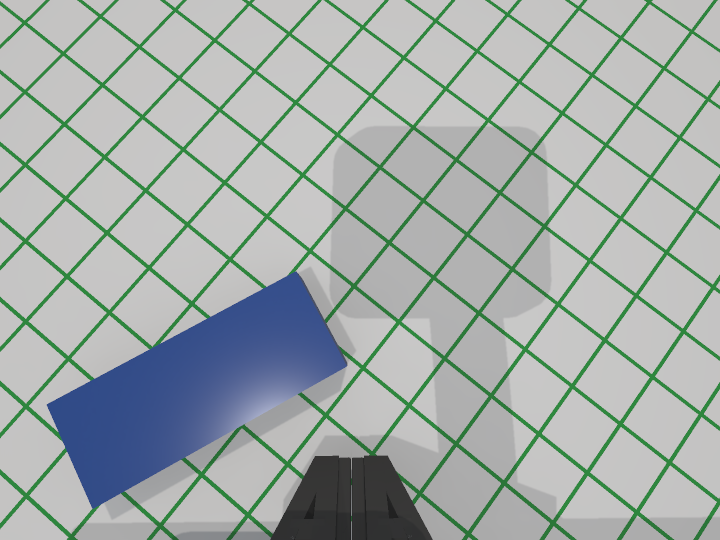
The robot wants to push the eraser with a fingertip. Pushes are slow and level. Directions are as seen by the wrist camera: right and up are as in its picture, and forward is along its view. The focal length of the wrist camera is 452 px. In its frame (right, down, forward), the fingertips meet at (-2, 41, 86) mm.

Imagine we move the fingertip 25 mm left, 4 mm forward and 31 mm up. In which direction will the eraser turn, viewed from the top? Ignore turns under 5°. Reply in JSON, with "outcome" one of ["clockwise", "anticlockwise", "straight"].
{"outcome": "anticlockwise"}

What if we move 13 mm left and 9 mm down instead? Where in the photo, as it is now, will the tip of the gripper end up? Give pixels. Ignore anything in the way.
(283, 533)
